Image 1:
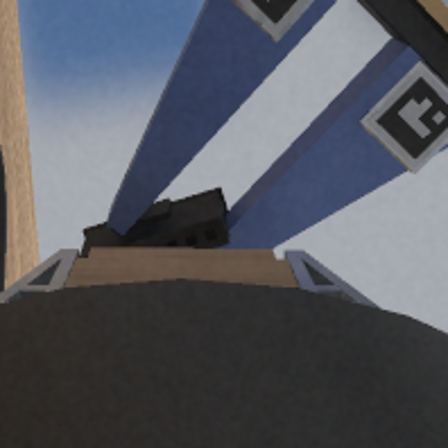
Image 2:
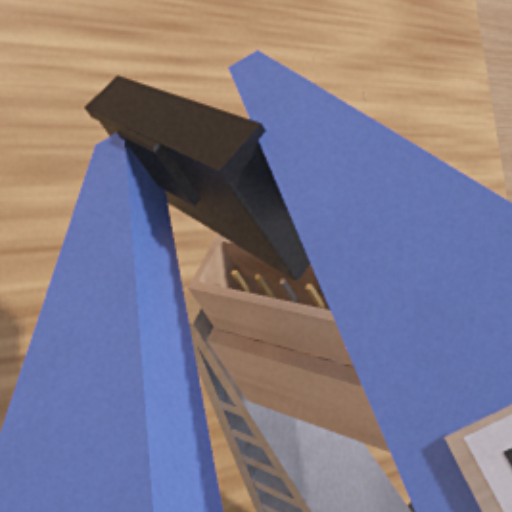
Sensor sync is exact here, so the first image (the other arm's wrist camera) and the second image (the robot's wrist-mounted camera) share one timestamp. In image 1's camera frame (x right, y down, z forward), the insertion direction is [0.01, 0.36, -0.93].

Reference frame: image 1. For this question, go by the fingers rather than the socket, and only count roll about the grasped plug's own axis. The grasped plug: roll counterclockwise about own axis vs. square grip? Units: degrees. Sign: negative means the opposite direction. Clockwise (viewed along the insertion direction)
31

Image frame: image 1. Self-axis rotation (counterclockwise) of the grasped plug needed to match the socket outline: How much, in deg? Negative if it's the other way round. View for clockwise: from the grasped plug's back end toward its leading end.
18

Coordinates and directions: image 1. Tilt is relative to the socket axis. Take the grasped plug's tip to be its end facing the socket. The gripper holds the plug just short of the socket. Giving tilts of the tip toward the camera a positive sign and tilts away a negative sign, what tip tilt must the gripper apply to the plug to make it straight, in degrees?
+3°
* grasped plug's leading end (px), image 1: (153, 252)
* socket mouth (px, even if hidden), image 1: (181, 271)
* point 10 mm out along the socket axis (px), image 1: (181, 253)
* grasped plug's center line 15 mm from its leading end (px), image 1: (156, 226)
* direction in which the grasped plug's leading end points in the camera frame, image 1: [0.01, 0.41, -0.91]
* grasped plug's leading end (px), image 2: (228, 212)
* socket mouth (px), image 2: (303, 278)
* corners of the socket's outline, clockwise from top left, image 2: (220, 241), (435, 274), (419, 329), (197, 281)
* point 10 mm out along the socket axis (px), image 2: (268, 222)
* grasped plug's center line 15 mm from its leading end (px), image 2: (171, 132)
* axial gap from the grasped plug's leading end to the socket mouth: 11.0 mm
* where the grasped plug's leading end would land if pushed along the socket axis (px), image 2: (266, 271)
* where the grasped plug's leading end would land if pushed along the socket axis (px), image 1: (151, 271)
